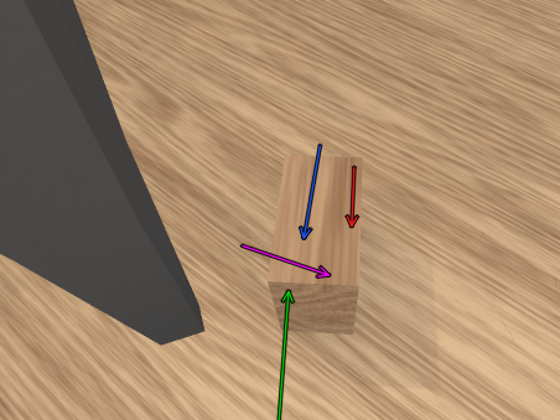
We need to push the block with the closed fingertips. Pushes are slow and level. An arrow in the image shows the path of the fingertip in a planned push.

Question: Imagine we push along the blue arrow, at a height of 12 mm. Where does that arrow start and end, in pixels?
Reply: From [320, 145] to [303, 238]

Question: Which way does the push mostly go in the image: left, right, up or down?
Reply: down

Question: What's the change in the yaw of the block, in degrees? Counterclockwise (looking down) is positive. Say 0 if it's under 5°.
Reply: 23
